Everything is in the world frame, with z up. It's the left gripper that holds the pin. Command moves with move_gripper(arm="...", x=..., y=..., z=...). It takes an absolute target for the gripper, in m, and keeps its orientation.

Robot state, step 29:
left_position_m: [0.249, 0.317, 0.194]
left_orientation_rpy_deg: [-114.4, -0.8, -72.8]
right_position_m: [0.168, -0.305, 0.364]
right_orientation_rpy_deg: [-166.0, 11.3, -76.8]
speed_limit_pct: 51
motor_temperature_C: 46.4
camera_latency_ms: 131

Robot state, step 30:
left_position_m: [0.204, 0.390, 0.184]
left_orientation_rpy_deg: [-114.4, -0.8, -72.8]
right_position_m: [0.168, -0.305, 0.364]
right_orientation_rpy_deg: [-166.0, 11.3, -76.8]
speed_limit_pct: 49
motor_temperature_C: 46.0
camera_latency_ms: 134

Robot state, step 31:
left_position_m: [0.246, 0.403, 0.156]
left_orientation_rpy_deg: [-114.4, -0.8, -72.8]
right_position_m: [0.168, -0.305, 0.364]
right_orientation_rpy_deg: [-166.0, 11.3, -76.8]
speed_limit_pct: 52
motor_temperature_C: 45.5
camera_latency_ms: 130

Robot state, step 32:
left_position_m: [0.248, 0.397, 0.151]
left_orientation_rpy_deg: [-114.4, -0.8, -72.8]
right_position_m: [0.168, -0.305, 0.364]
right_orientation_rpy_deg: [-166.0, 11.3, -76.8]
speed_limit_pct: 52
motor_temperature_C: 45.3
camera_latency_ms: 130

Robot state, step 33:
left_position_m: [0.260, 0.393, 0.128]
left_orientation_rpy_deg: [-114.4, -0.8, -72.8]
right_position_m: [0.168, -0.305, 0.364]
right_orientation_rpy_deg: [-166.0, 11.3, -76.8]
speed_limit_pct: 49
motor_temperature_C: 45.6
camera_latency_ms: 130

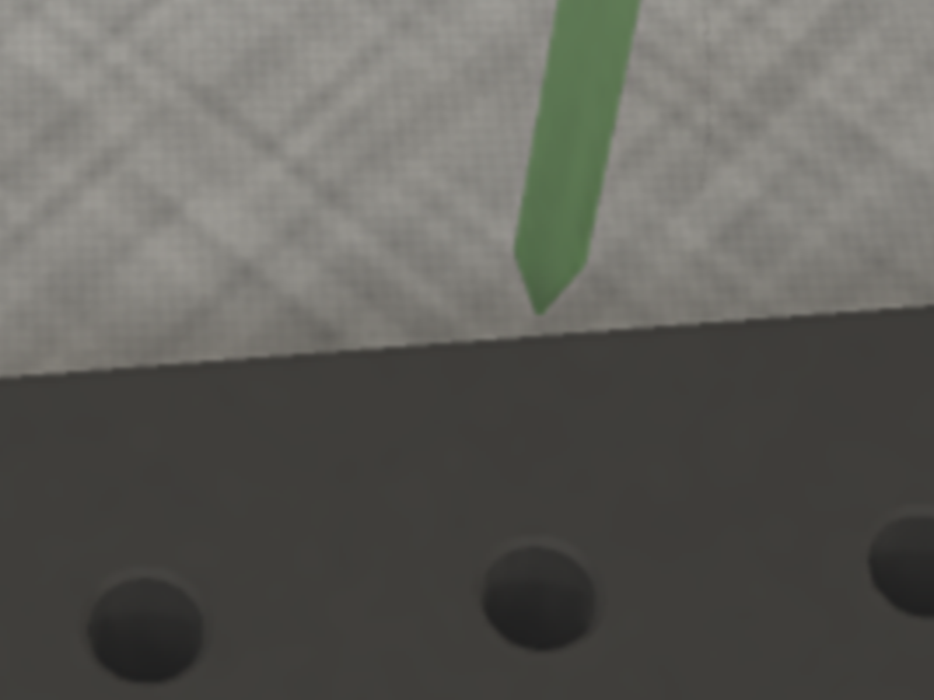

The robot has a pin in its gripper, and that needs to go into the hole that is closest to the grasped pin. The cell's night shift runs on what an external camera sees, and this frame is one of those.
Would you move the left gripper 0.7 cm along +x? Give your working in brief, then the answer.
Now at [0.260, 0.393, 0.128]
Move by [0.007, 0.000, 0.000]
x: 0.260 + 0.007 = 0.267
y: 0.393 + 0.000 = 0.393
z: 0.128 + 0.000 = 0.128
Answer: move_gripper(arm="left", x=0.267, y=0.393, z=0.128)
